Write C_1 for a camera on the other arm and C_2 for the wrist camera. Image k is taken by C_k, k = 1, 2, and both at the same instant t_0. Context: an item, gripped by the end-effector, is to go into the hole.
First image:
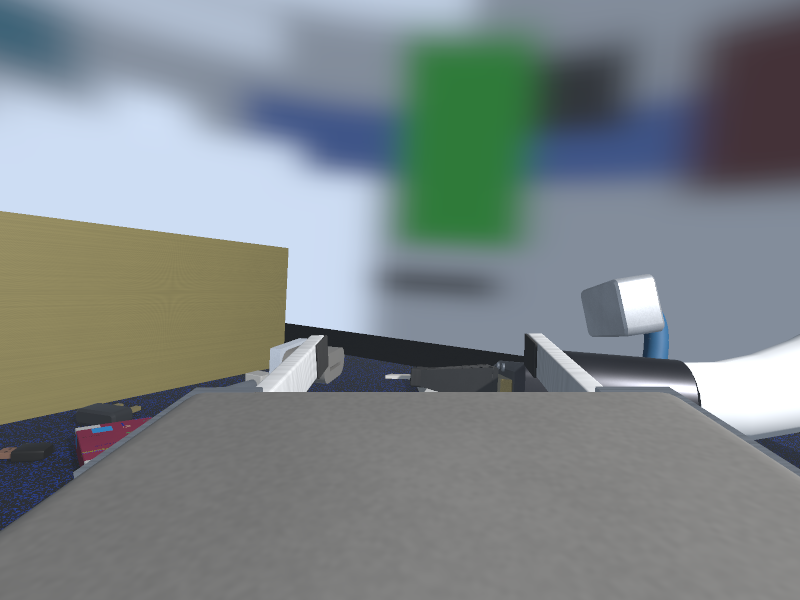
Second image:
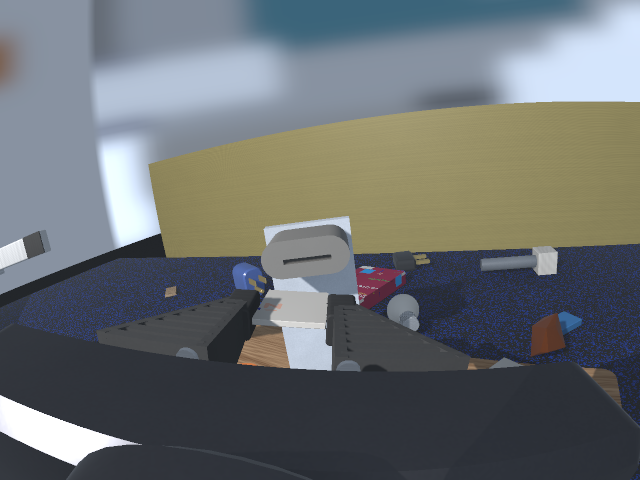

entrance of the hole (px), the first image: (335, 365)
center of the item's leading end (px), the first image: (388, 376)
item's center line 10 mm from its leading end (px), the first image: (403, 376)
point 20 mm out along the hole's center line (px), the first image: (363, 368)
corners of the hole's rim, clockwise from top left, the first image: (330, 367), (340, 360), (340, 364), (329, 371)
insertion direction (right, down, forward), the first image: [-0.99, -0.07, 0.14]
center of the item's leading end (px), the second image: (298, 293)
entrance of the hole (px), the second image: (307, 259)
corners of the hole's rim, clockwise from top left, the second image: (282, 260), (331, 254), (331, 259), (283, 264)
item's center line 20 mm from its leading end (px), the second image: (292, 311)
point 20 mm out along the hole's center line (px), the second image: (303, 272)
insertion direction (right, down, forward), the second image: [0.04, -0.23, 0.97]
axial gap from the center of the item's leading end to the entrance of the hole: 38 mm
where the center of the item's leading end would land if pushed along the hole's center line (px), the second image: (305, 265)
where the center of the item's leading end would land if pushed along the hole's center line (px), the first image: (334, 370)
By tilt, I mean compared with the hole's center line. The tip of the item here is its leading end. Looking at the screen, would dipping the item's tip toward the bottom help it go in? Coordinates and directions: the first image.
No
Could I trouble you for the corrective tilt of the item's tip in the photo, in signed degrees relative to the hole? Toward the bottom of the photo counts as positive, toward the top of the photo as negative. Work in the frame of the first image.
-4°
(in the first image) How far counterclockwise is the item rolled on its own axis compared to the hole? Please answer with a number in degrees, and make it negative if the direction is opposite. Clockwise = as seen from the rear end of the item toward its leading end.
-10
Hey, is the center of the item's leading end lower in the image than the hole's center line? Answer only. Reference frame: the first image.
yes
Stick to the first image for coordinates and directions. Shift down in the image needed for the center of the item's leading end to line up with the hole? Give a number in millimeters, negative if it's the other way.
-3
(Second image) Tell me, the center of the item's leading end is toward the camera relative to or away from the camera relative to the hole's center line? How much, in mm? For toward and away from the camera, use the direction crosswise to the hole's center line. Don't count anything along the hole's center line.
3 mm away
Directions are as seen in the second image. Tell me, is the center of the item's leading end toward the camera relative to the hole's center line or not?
no
